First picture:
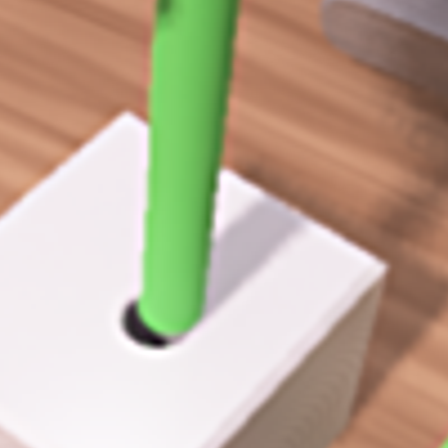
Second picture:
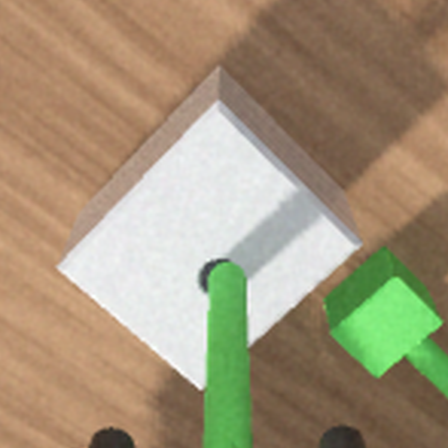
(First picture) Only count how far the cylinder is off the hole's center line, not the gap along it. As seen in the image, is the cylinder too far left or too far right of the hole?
Too far right
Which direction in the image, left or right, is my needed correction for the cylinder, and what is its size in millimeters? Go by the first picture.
Left, 1.3 mm
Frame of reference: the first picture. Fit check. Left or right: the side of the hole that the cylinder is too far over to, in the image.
Right
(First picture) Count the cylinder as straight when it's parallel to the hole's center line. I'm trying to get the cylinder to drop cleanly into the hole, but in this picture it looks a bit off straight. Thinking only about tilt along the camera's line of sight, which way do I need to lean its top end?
Away from the camera
